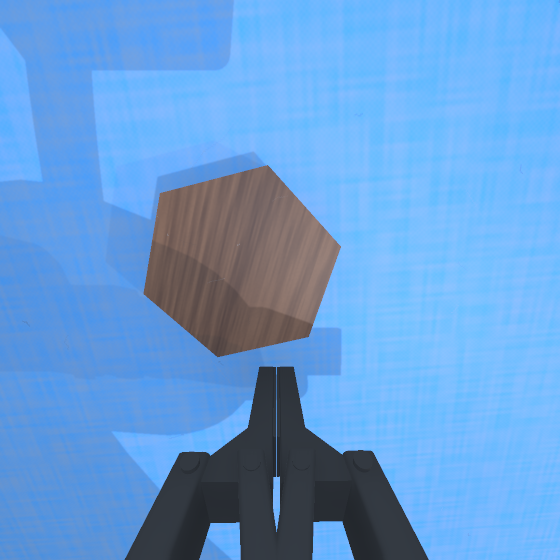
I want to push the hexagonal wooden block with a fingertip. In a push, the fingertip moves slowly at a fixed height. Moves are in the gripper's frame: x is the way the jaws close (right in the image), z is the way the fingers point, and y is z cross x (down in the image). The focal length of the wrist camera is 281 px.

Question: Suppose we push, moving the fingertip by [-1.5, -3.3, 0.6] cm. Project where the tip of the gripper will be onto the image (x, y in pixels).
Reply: [232, 303]

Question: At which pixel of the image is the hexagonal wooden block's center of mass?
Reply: [242, 265]

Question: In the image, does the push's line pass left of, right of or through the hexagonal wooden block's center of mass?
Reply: Left of it

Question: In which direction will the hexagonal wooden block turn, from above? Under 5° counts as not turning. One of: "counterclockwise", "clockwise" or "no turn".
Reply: clockwise

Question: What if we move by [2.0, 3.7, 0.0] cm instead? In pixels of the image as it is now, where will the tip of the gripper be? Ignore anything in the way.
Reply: [322, 446]
